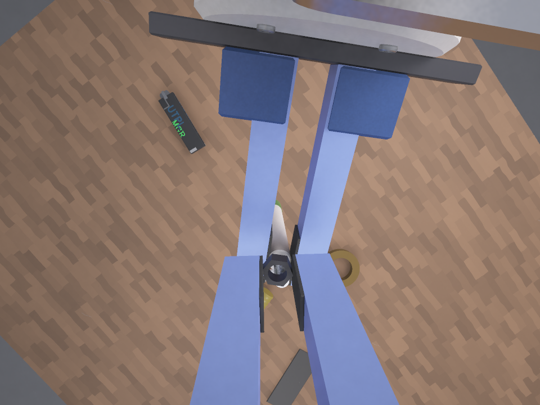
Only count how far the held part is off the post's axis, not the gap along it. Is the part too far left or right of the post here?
left
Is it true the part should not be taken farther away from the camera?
No
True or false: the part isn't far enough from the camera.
True
